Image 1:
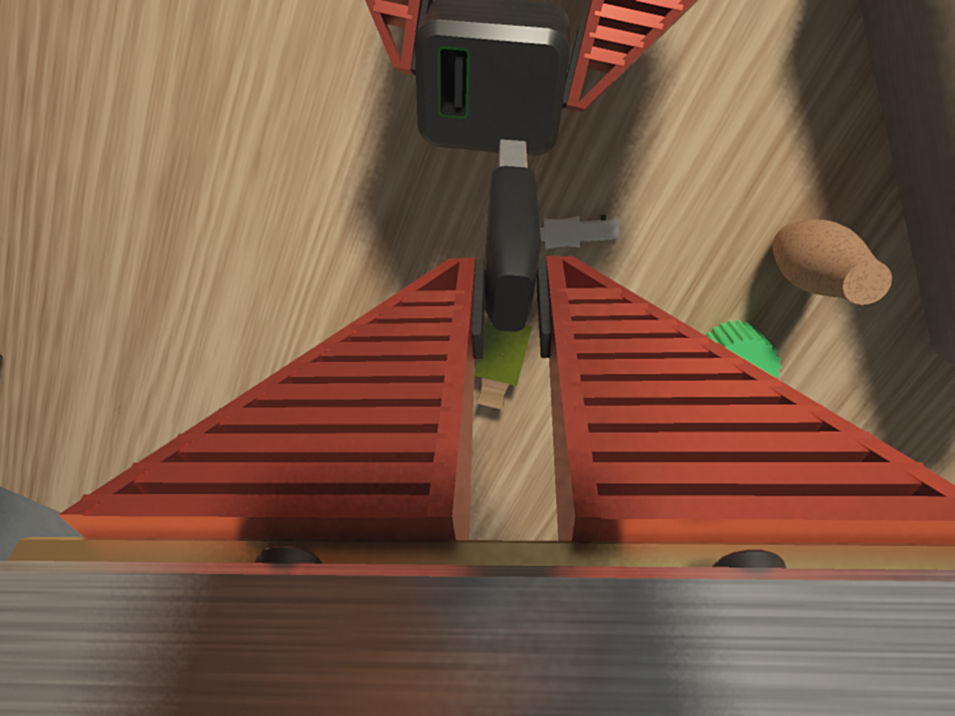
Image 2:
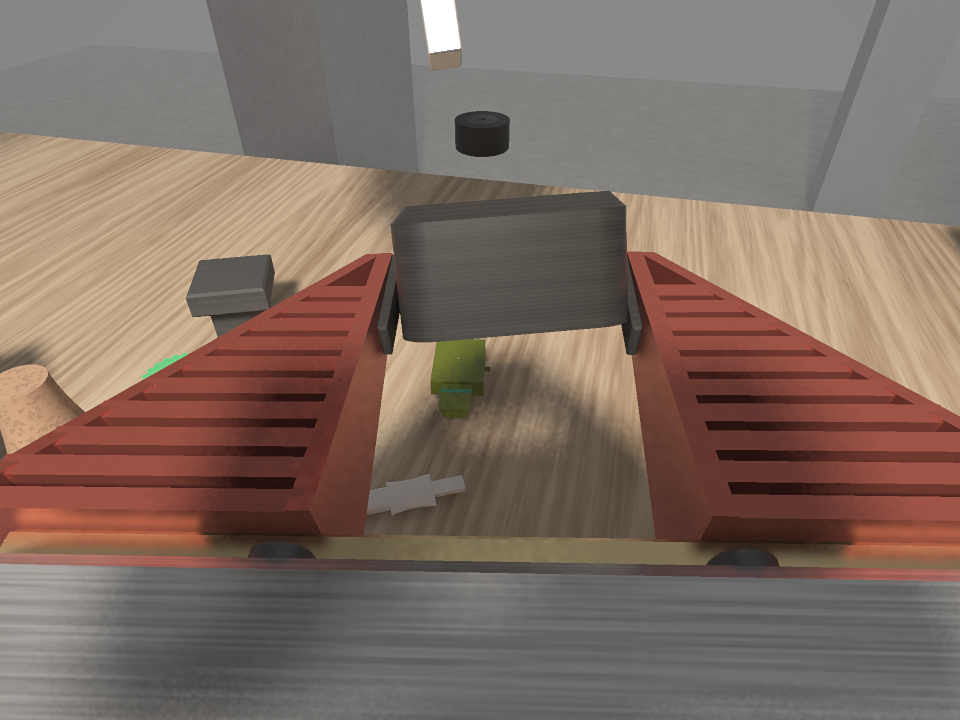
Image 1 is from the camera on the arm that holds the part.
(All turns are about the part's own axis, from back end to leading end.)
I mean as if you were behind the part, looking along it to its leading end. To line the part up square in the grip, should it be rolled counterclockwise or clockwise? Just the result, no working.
counterclockwise
